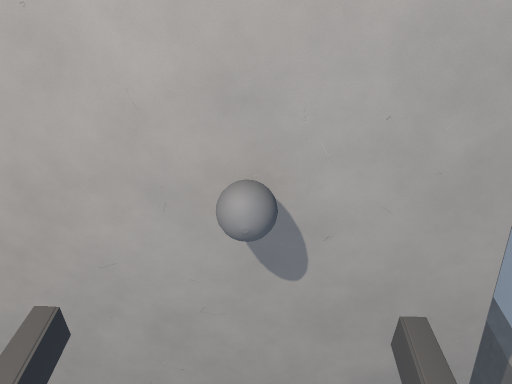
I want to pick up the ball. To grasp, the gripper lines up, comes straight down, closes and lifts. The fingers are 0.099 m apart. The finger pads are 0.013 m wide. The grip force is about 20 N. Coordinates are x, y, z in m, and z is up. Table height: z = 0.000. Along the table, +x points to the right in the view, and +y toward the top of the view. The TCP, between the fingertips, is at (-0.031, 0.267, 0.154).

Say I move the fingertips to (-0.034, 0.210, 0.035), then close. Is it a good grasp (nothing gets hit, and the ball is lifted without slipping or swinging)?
No.
